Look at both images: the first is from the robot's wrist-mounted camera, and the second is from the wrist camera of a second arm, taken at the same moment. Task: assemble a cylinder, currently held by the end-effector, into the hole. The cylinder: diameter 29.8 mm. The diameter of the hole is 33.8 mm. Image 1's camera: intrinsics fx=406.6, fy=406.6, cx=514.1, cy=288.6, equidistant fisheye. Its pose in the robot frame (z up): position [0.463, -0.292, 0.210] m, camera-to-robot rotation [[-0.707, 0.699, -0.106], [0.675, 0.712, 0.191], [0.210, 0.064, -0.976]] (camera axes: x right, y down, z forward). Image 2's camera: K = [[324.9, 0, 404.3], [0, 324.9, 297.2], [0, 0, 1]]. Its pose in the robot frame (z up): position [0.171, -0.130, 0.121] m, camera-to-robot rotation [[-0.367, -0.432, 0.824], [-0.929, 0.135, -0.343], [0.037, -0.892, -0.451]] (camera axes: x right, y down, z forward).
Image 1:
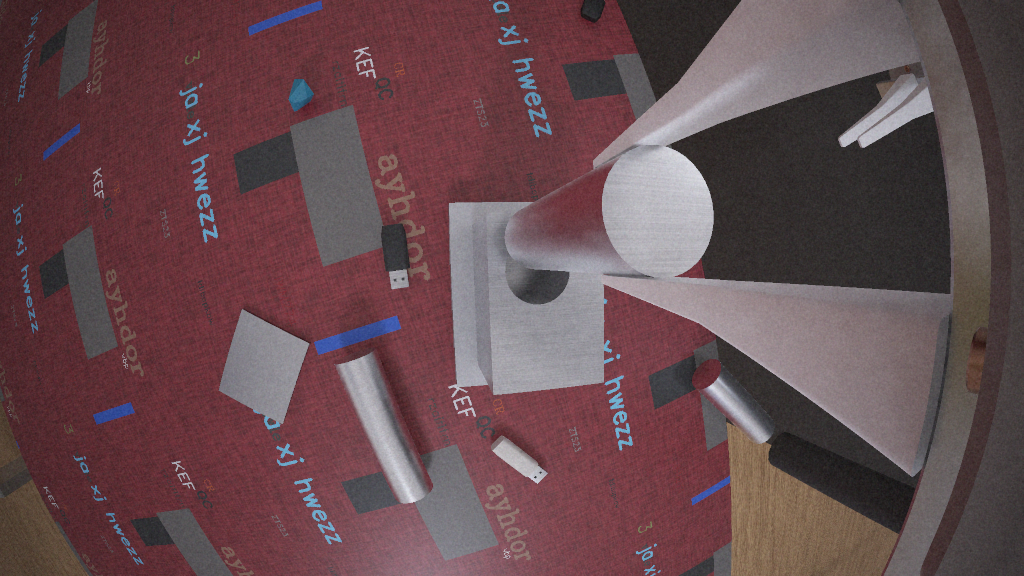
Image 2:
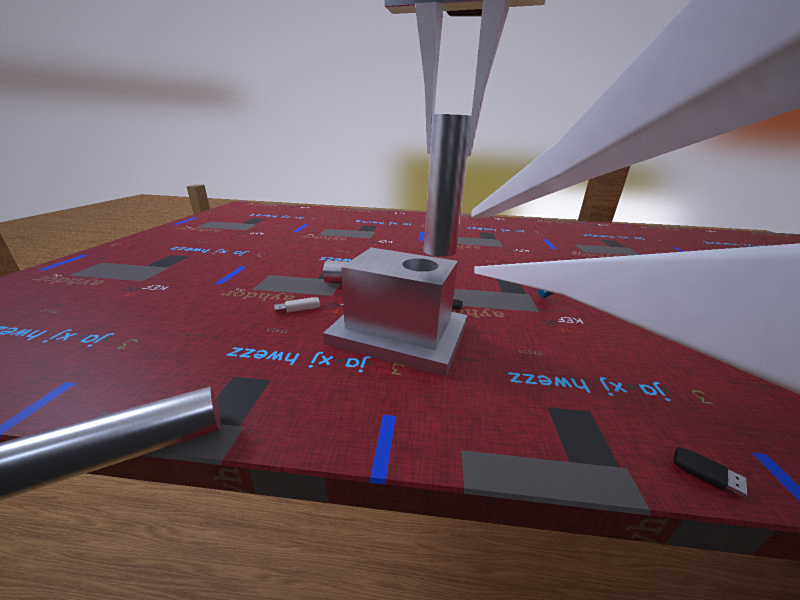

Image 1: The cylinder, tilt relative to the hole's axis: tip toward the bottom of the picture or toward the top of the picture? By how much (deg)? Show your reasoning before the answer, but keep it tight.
Tip at x=536, y=237
50 mm back along its center line: x=573, y=229
If it were straight, that would be at x=573, y=229
The difference has a component of 0.0 px toward the bottom of the picture
At about 2.85 px/mm, that's 0.0 / 2.85 = 0.0 mm
Its back end leans asin(0.0 / 50) = 0° that way
So: 0°
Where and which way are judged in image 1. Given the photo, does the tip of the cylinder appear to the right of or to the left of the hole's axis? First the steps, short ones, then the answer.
Tip at x=536, y=237, hole at x=538, y=271
Gap along the axis ≈ 14.3 mm
Pushed straight in, it lands at x=528, y=239
Its miss has a component of 9.6 px to the left
Scale that way ≈ 1.93 px/mm
Offset = 9.6 / 1.93 = 5.0 mm
So: Left
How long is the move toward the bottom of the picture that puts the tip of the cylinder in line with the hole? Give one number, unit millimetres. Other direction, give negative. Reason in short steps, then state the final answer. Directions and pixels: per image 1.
Tip at x=536, y=237, hole at x=538, y=271
Gap along the axis ≈ 14.3 mm
Pushed straight in, it lands at x=528, y=239
Its miss has a component of 31.9 px toward the top of the picture
Scale that way ≈ 1.99 px/mm
Offset = 31.9 / 1.99 = 16.0 mm
So: 16.0
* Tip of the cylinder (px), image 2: x=439, y=251
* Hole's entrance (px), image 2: x=420, y=264
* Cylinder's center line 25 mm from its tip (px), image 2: x=442, y=223
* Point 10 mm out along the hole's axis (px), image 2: x=421, y=254
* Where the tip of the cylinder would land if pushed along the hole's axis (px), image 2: x=438, y=265
